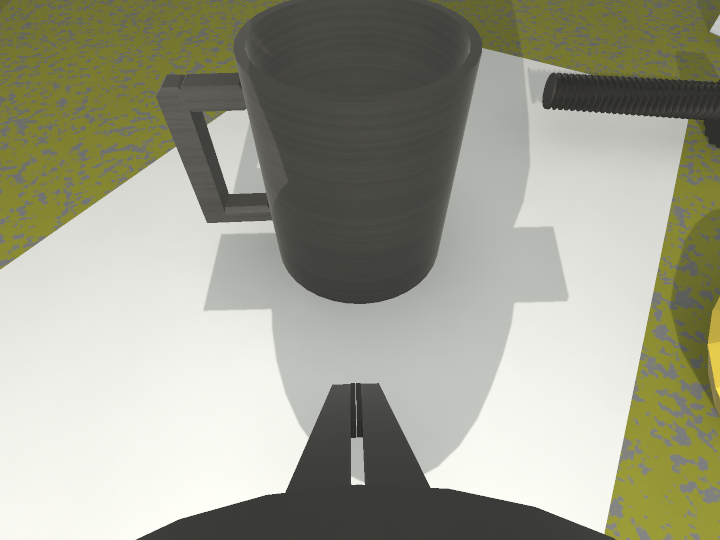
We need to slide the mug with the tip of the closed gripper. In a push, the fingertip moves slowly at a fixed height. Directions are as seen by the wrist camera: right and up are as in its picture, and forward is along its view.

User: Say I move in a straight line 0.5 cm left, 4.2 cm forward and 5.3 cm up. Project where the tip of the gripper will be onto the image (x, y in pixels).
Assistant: (344, 242)

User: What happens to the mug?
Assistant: It slides along with almost no turn.

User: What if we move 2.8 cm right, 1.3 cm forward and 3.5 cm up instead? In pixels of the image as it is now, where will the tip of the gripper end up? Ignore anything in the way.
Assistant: (431, 286)

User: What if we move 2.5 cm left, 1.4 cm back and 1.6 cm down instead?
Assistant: (273, 455)

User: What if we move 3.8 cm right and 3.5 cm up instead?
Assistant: (467, 288)

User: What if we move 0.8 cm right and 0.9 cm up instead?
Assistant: (377, 363)
